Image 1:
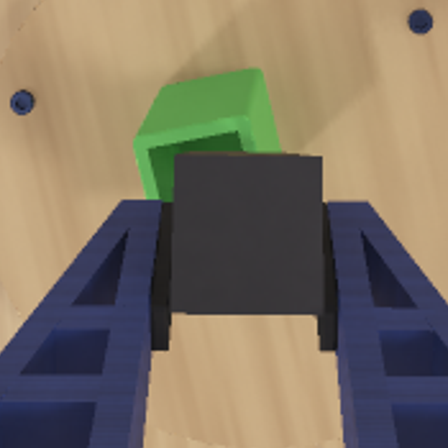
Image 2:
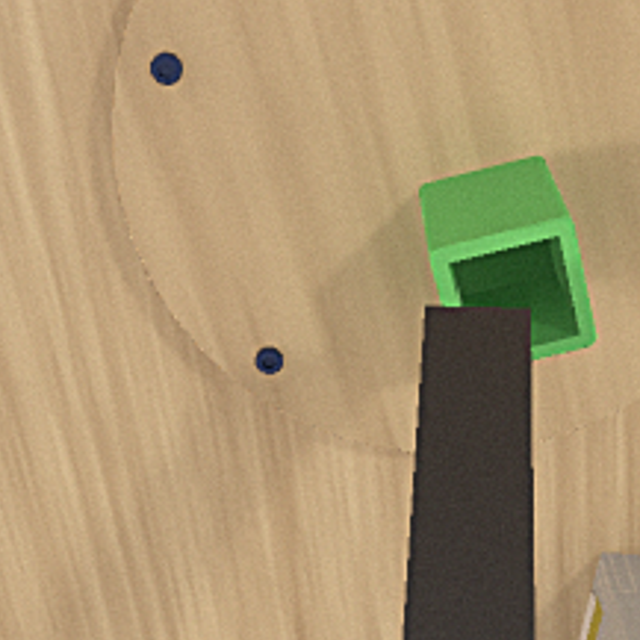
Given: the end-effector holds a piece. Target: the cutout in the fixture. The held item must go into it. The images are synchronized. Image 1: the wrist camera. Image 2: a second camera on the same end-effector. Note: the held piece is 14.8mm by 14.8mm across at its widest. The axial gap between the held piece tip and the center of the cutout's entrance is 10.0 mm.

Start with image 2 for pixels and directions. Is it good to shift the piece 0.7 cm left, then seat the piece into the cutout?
Not yet. That move goes the wrong way. Swing the piece's back end 11° right and 18° to the near side, pivoting on its tip. Roll it 13° counterclockwise, as seen from its back end. Move the piece 0.7 cm right. Then guide it straight in.
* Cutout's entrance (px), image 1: x=203, y=184
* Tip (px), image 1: x=235, y=196
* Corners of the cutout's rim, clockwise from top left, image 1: x=147, y=148, x=238, y=130, x=259, y=220, x=168, y=237
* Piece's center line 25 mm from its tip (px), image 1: x=237, y=203
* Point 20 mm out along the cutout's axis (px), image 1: x=187, y=232
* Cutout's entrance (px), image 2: x=515, y=300
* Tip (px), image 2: x=476, y=343
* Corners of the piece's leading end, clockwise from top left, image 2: x=424, y=305, x=531, y=308, x=525, y=379, x=426, y=376
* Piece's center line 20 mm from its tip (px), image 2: x=474, y=451
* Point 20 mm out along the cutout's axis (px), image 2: x=533, y=359
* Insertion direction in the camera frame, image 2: [-0.09, -0.48, 0.87]
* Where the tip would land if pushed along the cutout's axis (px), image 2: x=470, y=314
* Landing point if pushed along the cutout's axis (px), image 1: x=240, y=174
